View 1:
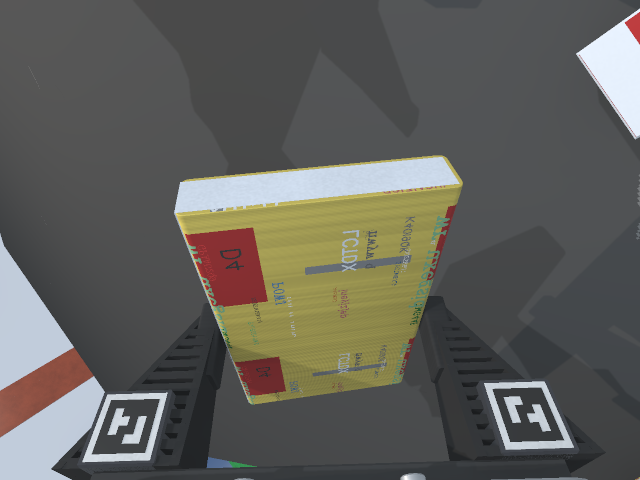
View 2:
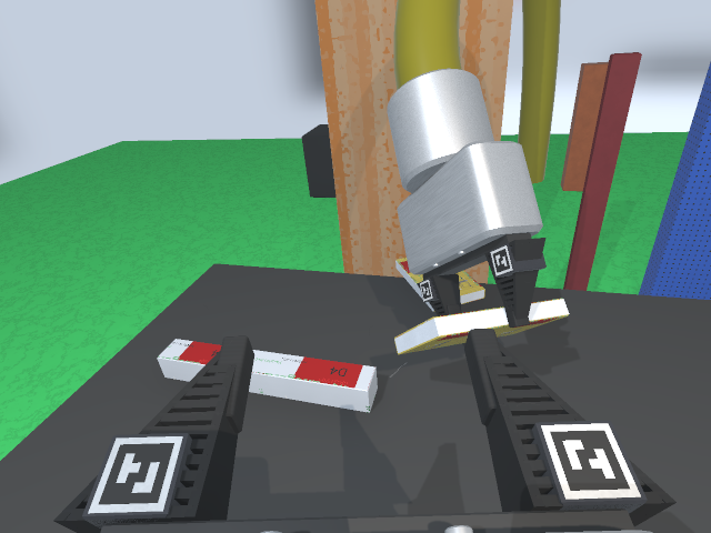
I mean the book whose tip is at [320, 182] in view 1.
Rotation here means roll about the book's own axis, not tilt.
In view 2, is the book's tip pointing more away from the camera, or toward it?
toward
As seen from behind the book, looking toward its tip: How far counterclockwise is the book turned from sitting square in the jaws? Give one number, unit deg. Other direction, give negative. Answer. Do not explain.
-7
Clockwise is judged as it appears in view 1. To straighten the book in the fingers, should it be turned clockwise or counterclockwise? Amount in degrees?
clockwise, 7°
